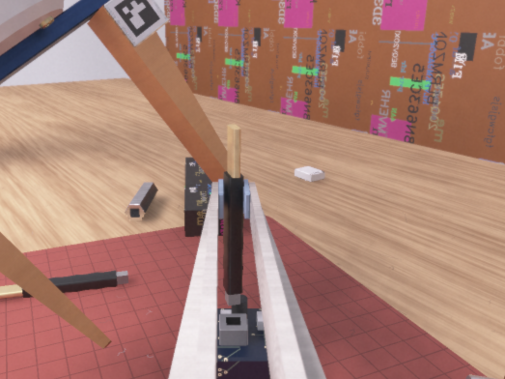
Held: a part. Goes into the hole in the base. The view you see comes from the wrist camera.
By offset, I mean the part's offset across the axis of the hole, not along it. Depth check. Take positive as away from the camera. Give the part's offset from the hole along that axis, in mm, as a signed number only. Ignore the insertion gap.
+7.2
